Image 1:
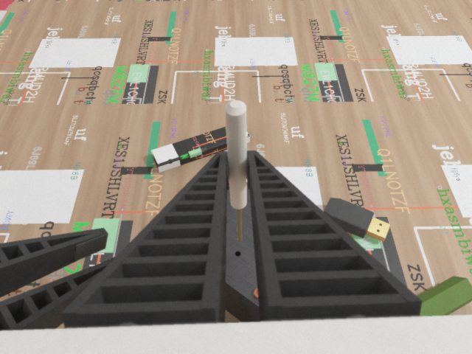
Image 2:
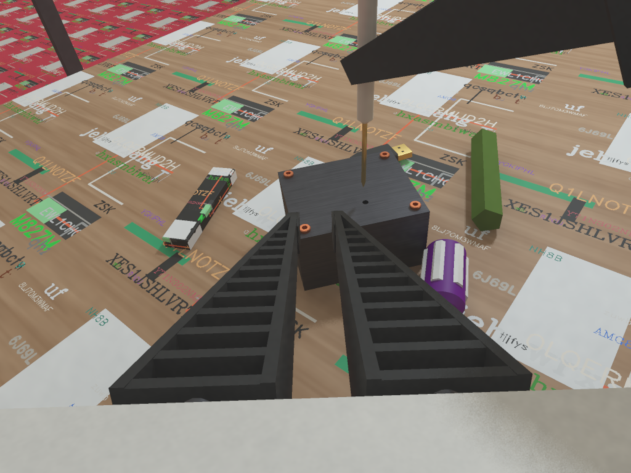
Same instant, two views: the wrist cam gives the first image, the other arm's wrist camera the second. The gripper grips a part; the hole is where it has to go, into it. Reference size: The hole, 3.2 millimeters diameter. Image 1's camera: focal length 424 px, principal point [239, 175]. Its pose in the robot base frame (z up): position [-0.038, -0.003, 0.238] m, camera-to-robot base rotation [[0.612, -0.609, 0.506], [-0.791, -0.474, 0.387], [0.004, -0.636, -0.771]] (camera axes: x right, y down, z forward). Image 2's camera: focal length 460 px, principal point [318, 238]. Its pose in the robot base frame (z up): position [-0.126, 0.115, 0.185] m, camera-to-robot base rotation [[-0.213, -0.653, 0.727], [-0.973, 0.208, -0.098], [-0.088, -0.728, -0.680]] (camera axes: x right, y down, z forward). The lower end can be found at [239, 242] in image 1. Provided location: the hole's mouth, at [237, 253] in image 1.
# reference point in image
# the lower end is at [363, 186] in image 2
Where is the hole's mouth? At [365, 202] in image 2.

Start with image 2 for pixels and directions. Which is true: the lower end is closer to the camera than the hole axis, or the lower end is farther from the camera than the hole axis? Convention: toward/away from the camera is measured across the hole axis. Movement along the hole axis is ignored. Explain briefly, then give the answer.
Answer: Image 2: lower end at [363, 186], hole at [365, 202]
Image 1: lower end at [239, 242], hole at [237, 253]
Let g be the gap along the axis, d the offset away from image 2's camera, and s the offset to the right in image 2
s ≈ -0.9 mm
In image 2 it looks 7.6 mm out along the axis: 0.78 g + 0.63 d = 7.6
In image 1 it looks 1.1 mm across the axis (right is positive): 0.8 d + 0.6 s = 1.1
Solving: g = 8.1 mm, d = 2.0 mm
Answer: farther
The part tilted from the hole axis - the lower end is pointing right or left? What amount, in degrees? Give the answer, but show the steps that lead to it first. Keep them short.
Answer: Lower end at [363, 186]
50 mm back along its center line: [365, 95]
If it were straight, that would be at [360, 92]
The difference has a component of 4.6 px right
At about 2.37 px/mm, that's 4.6 / 2.37 = 1.9 mm
Its back end leans asin(1.9 / 50) = 2° that way, so its lower end points left
Answer: 2° left
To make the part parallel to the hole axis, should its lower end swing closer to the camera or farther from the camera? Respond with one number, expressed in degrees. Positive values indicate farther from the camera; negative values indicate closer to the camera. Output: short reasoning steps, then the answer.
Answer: If it were straight, the part would be seen about 53° from end-on
It's seen about 50° from end-on
Its back end leans 53 - 50 = 3° closer to the camera, so its lower end points farther from the camera
Answer: -3
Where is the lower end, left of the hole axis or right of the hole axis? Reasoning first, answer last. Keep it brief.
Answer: Lower end at [363, 186], hole at [365, 202]
Gap along the axis ≈ 8.2 mm
Pushed straight in, it lands at [363, 199]
Its miss has a component of 1.8 px left
Scale that way ≈ 1.97 px/mm
Offset = 1.8 / 1.97 = 0.9 mm
Answer: left
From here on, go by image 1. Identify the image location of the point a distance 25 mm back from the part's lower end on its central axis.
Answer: [239, 218]
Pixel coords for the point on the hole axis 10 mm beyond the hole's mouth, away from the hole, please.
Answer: [237, 244]
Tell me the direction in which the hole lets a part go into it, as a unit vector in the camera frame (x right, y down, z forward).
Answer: [0.00, 0.64, 0.77]
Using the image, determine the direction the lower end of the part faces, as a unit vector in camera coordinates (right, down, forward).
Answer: [0.02, 0.59, 0.81]
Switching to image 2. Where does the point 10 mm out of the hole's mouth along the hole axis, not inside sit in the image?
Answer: [365, 186]
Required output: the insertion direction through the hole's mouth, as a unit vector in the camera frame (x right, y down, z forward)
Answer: [0.09, 0.73, 0.68]
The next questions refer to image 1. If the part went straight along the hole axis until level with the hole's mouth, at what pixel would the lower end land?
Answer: [239, 250]
